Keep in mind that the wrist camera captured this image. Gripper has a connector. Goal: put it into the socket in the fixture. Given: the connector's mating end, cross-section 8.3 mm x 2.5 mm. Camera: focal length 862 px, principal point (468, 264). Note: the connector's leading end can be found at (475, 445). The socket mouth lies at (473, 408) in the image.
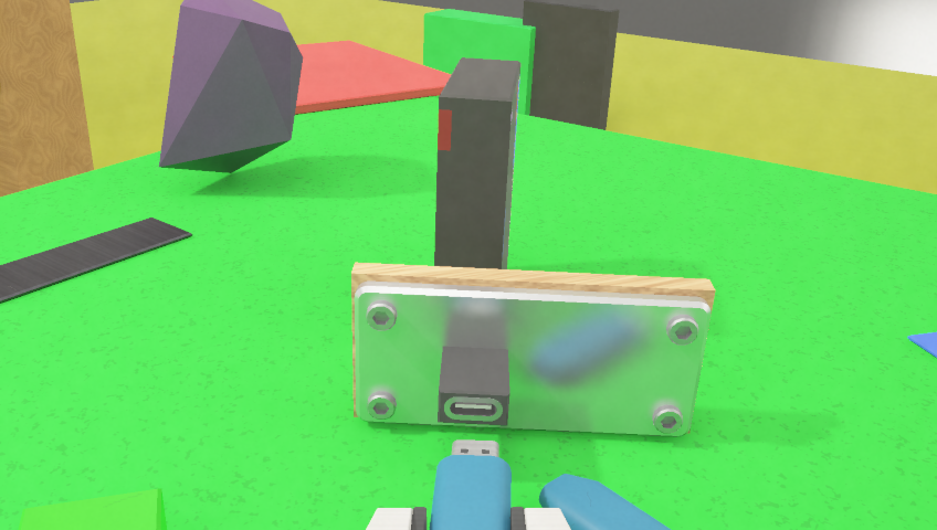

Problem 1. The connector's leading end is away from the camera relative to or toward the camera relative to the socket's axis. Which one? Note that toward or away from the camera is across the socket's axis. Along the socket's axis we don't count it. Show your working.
Tip at (475, 445), socket at (473, 408)
Gap along the axis ≈ 7.3 mm
Pushed straight in, it lands at (476, 421)
Its miss has a component of 12.1 px away from the camera
Scale that way ≈ 4.54 px/mm
Offset = 12.1 / 4.54 = 2.7 mm
So: away

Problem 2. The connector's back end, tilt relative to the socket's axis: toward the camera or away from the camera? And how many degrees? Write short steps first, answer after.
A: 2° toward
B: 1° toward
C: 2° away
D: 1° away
Tip at (475, 445)
10 mm back along its center line: (473, 482)
If it were straight, that would be at (474, 481)
The difference has a component of 1.4 px away from the camera
At about 4.82 px/mm, that's 1.4 / 4.82 = 0.3 mm
Its back end leans asin(0.3 / 10) = 2° that way, so its tip points toward the camera
So: C

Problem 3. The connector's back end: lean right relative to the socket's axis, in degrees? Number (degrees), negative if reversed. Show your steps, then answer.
Tip at (475, 445)
10 mm back along its center line: (473, 482)
If it were straight, that would be at (474, 481)
The difference has a component of 1.5 px left
At about 6.0 px/mm, that's 1.5 / 6.0 = 0.2 mm
Its back end leans asin(0.2 / 10) = 1° that way, so its tip points right
So: -1

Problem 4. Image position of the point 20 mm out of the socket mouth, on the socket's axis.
(471, 478)

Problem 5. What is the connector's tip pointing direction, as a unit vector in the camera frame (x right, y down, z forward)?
[0.05, -0.44, 0.90]

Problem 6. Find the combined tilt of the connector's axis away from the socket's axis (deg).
2°
